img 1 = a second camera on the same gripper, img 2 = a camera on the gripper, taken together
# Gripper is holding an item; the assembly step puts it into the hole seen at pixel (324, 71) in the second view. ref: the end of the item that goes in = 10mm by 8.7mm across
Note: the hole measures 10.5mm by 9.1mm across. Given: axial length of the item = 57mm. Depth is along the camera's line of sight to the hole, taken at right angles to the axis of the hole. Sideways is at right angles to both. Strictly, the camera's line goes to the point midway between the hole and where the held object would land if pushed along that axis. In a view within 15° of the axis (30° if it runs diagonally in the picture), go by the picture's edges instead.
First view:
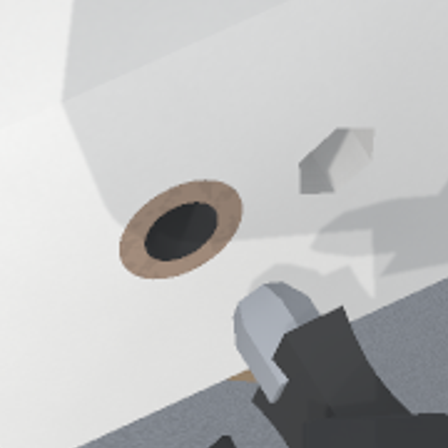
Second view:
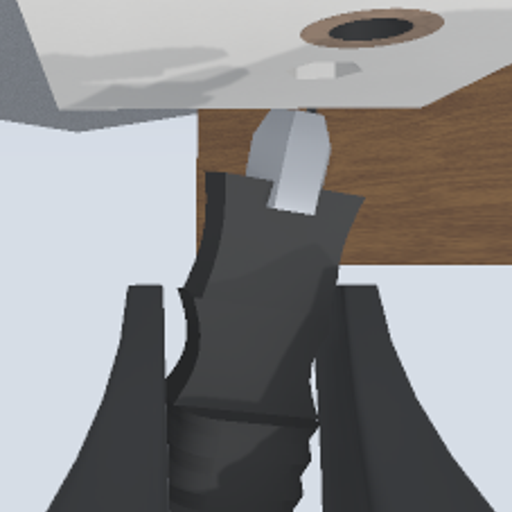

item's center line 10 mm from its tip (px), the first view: [302, 370]
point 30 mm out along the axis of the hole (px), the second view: [316, 298]
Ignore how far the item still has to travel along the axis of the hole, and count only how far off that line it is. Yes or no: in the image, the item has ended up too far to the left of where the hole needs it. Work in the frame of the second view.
Yes
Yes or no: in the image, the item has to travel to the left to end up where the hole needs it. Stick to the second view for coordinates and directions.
No
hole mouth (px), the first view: [336, 162]
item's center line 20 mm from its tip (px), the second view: [263, 282]
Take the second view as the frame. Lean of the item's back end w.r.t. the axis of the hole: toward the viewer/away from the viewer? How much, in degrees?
3° away
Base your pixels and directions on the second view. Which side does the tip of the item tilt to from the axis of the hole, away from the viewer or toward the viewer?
toward
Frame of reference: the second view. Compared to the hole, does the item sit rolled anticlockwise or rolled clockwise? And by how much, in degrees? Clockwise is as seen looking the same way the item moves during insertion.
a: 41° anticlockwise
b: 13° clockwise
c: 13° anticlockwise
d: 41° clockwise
b
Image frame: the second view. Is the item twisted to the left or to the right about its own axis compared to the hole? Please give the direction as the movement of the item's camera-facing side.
right
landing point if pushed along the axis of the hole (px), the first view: [229, 247]
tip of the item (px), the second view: [298, 113]
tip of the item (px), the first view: [257, 299]
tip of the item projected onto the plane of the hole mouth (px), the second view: [300, 43]
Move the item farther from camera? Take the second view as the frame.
Yes
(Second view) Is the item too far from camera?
No
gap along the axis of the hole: 8 mm
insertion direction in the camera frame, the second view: [0.00, -0.99, -0.13]
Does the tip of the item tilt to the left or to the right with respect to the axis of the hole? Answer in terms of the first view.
left
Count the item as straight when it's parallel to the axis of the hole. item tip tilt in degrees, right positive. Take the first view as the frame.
-3
